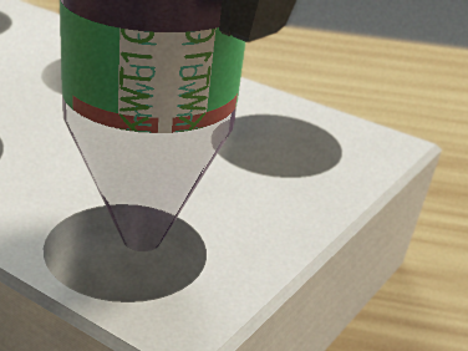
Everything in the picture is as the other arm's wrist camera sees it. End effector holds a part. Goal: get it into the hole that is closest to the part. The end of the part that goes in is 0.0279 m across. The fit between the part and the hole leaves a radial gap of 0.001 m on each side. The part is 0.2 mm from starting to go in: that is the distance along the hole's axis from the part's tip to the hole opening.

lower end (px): [141, 240]
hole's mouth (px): [125, 249]
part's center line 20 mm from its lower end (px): [147, 142]
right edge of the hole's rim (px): [206, 252]
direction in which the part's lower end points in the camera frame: [-0.05, 0.76, 0.65]
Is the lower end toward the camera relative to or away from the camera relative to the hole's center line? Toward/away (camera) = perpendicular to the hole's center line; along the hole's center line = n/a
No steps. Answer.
away
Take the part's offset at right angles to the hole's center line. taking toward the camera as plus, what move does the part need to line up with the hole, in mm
+2.7 mm
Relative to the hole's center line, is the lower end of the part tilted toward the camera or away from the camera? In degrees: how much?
0°
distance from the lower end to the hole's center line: 4.0 mm
